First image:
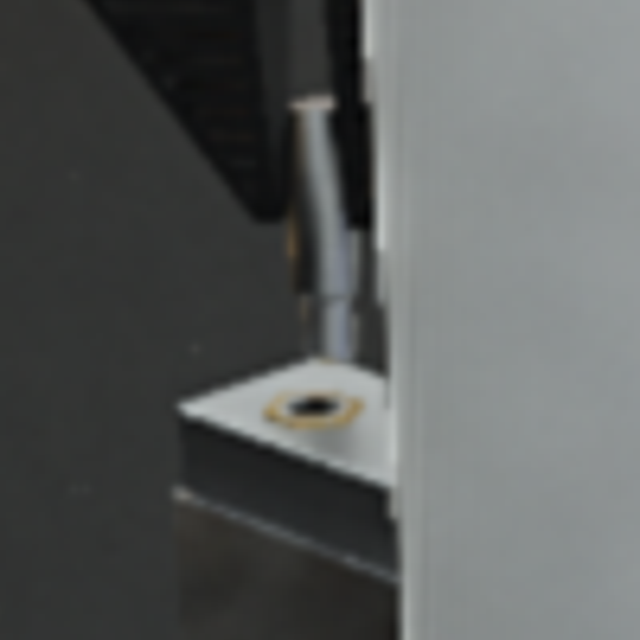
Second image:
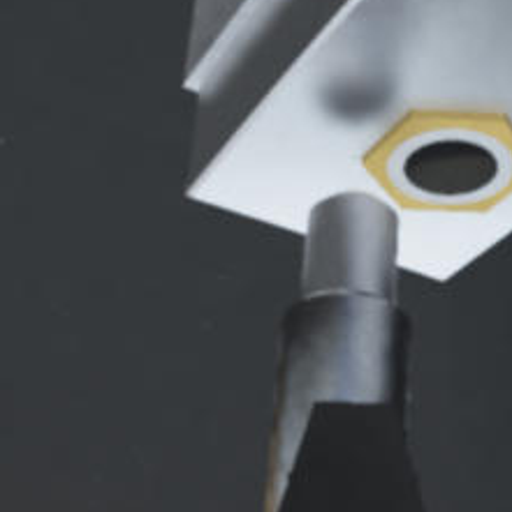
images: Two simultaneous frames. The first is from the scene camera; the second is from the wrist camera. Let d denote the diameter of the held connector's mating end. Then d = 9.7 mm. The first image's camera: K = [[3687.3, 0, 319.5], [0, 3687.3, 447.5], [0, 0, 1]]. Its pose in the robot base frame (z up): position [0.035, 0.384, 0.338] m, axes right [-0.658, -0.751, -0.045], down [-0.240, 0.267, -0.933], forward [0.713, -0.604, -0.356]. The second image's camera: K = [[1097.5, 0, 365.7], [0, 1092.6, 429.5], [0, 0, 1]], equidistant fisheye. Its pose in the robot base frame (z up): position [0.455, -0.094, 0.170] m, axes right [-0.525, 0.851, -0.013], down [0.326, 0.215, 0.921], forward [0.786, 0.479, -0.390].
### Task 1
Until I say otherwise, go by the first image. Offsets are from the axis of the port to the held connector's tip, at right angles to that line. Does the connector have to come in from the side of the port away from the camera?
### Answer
Yes
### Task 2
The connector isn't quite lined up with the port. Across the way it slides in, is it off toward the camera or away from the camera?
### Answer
away
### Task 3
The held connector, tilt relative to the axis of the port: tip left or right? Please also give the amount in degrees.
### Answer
right, 1°
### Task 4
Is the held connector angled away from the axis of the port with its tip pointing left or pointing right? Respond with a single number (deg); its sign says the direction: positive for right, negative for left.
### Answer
+1
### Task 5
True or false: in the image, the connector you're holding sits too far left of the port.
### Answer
False
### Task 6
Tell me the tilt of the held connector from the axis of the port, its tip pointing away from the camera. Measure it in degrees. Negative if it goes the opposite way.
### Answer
-3
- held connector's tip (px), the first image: (330, 359)
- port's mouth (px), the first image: (313, 407)
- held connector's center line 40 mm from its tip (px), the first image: (317, 155)
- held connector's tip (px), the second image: (354, 207)
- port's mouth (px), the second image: (450, 168)
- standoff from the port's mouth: 5.9 mm
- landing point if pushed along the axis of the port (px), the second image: (355, 164)
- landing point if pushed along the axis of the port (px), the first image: (332, 388)
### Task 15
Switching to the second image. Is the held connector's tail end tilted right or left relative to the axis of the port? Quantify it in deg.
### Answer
left, 2°
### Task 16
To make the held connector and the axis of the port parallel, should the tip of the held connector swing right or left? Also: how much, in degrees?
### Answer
left, 2°
